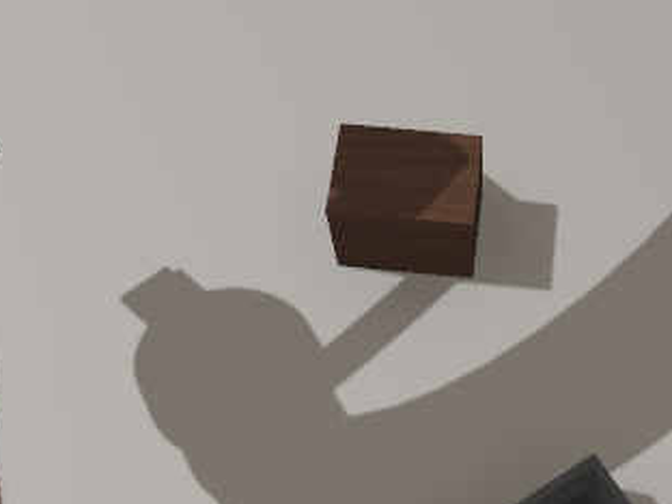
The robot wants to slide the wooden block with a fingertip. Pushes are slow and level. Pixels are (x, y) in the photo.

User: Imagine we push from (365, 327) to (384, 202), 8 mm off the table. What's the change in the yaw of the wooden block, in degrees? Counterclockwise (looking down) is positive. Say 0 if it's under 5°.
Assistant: -45
